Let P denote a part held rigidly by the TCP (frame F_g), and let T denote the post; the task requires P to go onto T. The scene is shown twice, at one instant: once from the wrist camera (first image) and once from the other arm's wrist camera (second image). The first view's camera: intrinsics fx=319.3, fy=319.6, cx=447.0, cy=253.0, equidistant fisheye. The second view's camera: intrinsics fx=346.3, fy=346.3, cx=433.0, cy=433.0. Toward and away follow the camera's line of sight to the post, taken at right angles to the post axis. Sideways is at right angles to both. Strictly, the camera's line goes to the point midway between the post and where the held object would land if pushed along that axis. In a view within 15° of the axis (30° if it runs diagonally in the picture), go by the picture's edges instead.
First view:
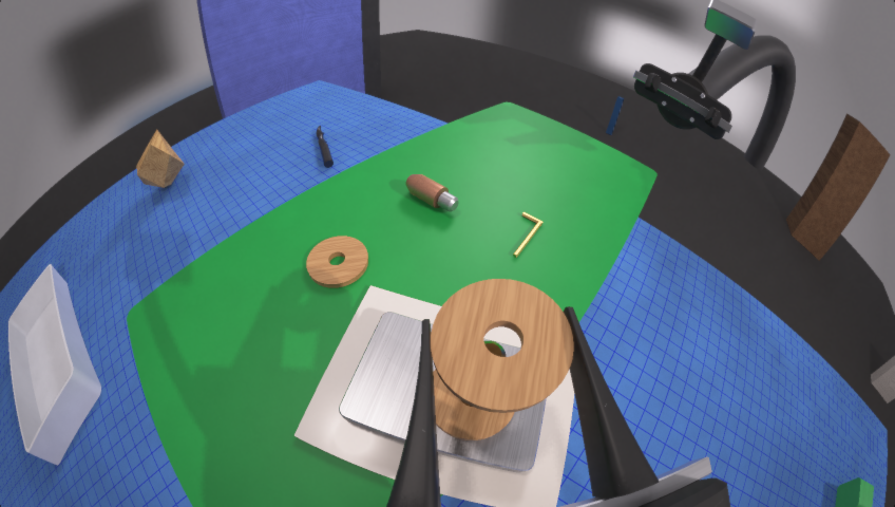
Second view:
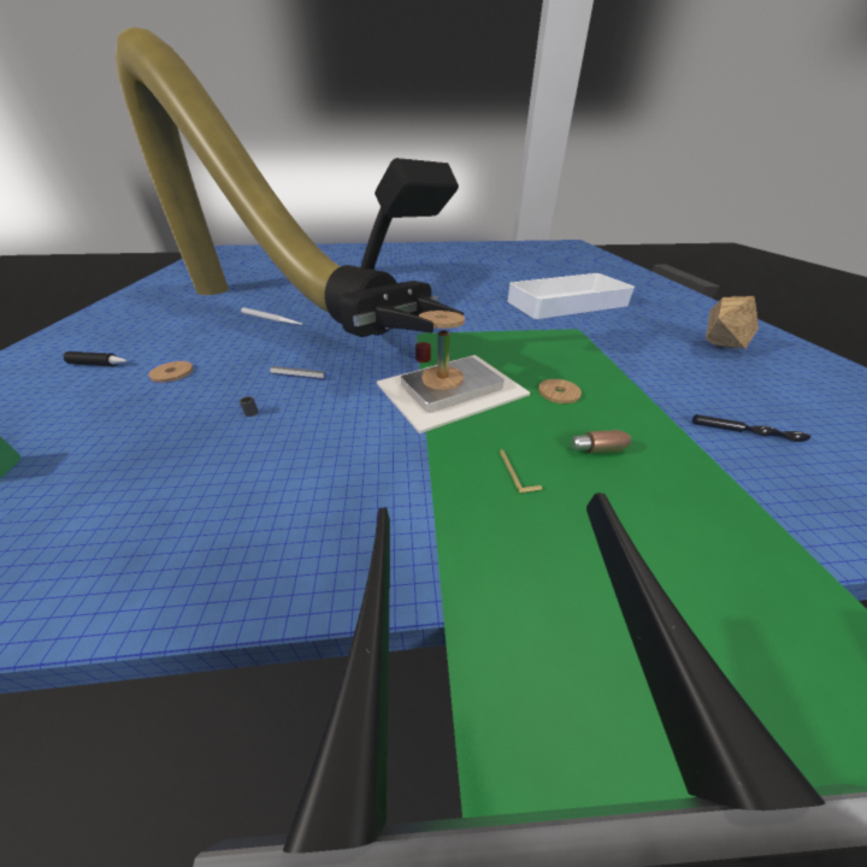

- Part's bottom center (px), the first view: [502, 344]
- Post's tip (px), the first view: [490, 353]
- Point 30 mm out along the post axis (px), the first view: [510, 304]
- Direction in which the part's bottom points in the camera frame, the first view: [0.02, 0.64, 0.77]
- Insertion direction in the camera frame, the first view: [-0.06, 0.67, 0.74]
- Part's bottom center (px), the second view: [441, 321]
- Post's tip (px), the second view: [443, 331]
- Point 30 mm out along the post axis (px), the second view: [444, 299]
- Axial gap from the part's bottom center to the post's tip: 10.0 mm
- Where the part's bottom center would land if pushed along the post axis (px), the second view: [441, 331]
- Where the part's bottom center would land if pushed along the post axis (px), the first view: [495, 357]

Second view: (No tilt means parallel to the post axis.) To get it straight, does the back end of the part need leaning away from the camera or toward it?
Toward the camera

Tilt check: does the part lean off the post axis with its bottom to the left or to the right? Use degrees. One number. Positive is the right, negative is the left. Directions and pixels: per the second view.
-1.2

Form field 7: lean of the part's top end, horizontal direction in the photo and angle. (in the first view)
Left, 3.0°
